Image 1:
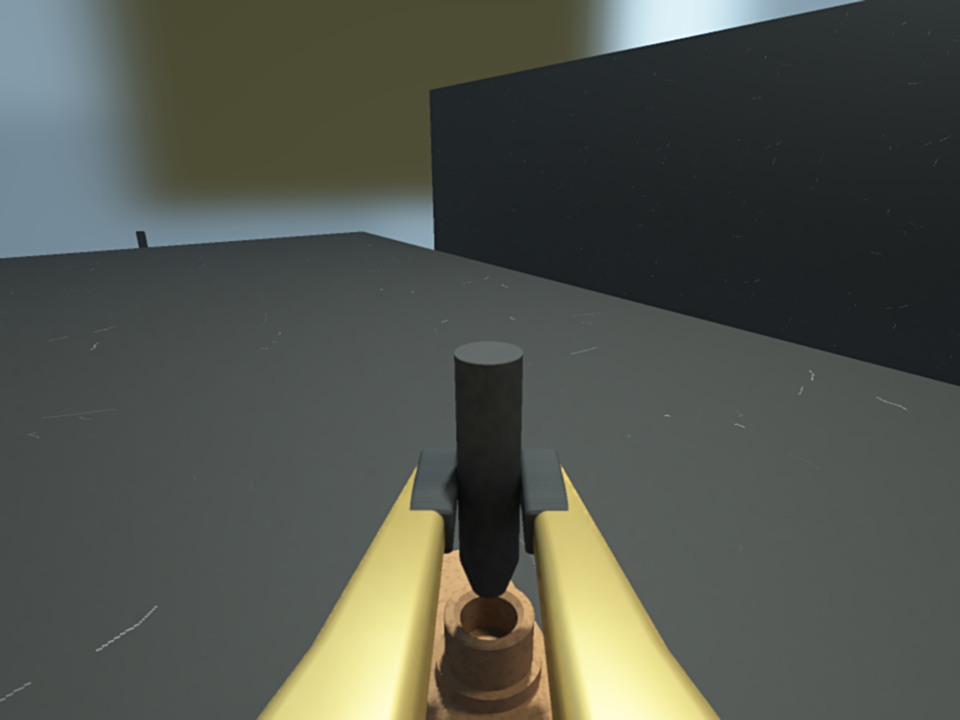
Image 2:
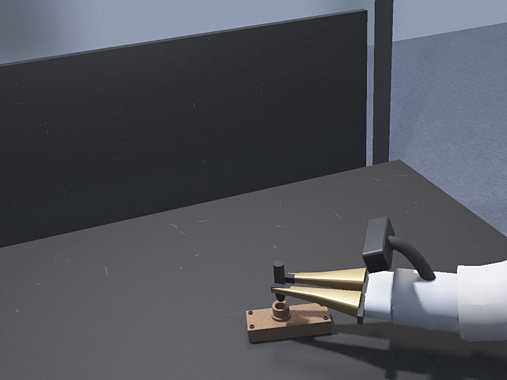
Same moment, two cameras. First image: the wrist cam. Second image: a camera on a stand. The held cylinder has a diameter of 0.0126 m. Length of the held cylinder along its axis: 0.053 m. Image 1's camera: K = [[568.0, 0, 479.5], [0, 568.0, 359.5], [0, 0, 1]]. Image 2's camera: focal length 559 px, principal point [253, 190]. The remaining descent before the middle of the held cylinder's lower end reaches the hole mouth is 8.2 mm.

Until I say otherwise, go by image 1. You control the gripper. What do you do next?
Move the held cylinder 1.1 mm to the far side. Then push it straight in.
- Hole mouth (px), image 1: [488, 611]
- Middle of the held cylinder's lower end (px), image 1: [489, 585]
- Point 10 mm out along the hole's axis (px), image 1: [488, 574]
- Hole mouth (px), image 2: [280, 305]
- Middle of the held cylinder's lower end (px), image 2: [280, 299]
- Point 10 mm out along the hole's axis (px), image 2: [279, 298]
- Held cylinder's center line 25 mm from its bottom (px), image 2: [279, 282]
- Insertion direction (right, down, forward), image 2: [0.09, 0.88, 0.47]
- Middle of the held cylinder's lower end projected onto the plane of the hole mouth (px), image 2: [281, 305]
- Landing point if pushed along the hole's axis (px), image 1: [489, 615]
